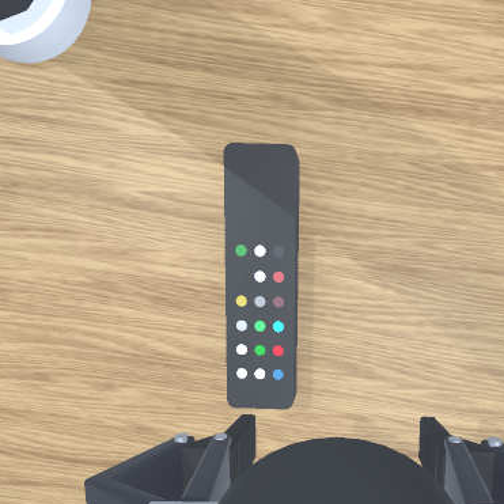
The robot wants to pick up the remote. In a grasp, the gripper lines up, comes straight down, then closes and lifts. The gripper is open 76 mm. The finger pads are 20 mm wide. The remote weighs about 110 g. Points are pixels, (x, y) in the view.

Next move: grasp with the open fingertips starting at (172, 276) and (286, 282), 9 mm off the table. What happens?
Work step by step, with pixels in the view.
Way in: a finger hits the remote at (286, 267).
Answer: A finger hits the remote on the way in.
